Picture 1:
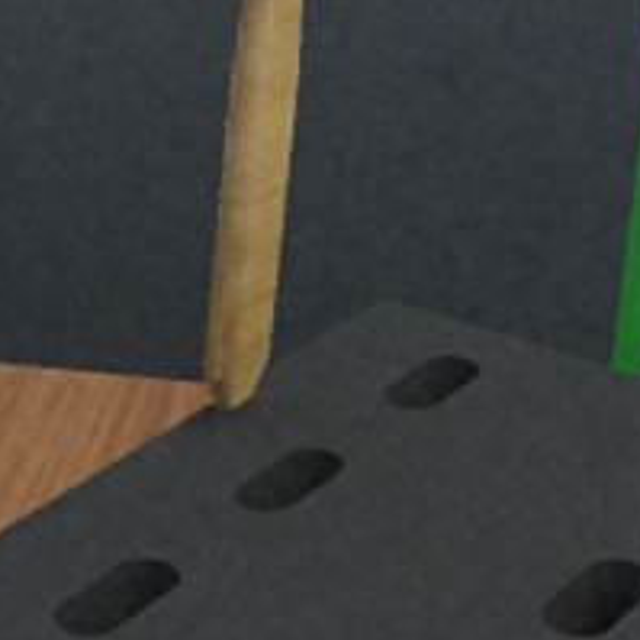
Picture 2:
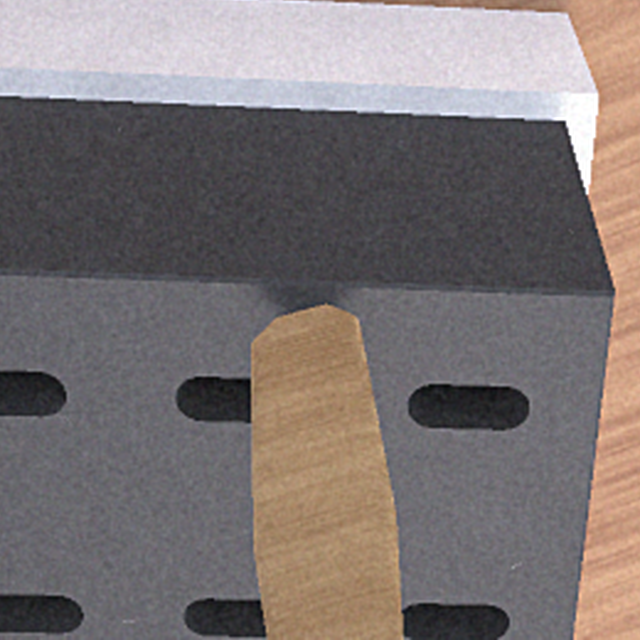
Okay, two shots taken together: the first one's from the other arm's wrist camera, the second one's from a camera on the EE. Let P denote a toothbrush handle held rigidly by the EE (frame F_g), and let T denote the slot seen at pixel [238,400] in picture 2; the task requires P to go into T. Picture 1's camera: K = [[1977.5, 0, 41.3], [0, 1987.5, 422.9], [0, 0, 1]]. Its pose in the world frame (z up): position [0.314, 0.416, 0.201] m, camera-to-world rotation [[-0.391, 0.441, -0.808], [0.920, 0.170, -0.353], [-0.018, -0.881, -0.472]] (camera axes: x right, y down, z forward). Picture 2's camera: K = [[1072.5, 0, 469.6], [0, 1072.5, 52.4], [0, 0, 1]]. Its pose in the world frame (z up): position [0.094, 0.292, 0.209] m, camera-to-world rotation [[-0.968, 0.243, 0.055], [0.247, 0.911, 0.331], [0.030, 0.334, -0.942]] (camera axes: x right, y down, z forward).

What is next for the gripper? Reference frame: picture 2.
Swing the toothbrush handle's back end 9.1 degrees left and 4.1 degrees away from the camera, pivoting on its leading end. Roll it 13.9 degrees clockwise, as seen from its back end. Move the toothbrush handle 5.4 mm left and 14.6 mm away from the camera. Then push it straight in.
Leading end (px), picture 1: [233, 399]
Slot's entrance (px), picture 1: [289, 479]
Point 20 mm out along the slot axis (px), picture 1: [297, 304]
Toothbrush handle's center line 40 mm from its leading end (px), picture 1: [269, 34]
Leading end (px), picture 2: [303, 319]
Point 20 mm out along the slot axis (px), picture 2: [205, 520]
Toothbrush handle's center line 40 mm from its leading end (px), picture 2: [330, 573]
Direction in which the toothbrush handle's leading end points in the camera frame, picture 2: [-0.20, -0.30, 0.93]
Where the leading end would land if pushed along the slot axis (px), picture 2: [305, 310]
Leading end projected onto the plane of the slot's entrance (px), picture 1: [232, 413]
